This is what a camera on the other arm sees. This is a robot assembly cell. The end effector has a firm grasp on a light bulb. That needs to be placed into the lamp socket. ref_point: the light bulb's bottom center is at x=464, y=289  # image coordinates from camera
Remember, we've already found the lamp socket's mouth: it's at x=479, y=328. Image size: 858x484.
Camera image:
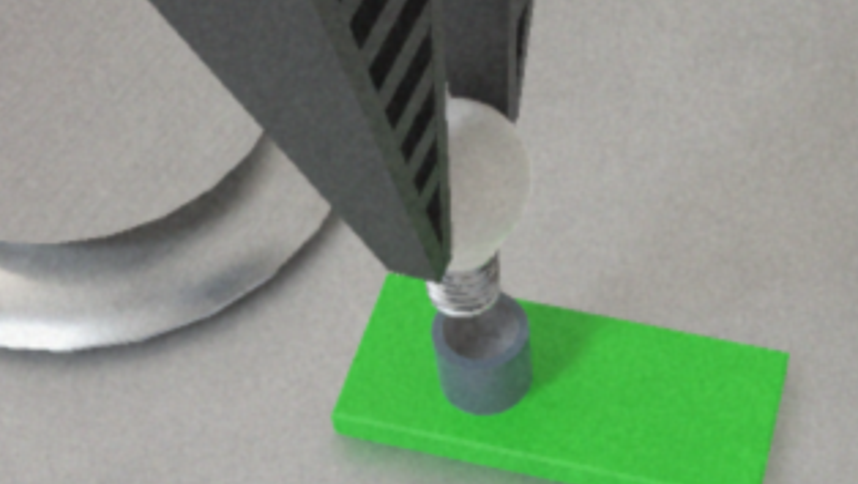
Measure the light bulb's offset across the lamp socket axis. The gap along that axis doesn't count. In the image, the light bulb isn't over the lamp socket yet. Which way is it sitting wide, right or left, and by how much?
Left, 1.7 mm
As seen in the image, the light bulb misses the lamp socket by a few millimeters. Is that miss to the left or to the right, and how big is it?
To the left, 1.7 mm
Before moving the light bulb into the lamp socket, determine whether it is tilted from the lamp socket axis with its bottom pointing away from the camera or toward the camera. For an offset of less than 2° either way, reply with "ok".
Toward
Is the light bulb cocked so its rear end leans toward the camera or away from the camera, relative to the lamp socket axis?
Away
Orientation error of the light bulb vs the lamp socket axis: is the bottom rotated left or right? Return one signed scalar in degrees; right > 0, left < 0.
-1.7
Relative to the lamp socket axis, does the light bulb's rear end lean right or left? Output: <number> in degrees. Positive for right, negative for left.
1.7
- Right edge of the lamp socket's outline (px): x=517, y=323
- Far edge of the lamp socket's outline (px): x=475, y=297
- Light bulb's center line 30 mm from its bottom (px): x=452, y=158
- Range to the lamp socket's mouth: 25.7 cm
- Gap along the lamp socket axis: 11.2 mm
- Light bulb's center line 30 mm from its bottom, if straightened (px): x=447, y=167
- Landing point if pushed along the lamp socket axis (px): x=469, y=328
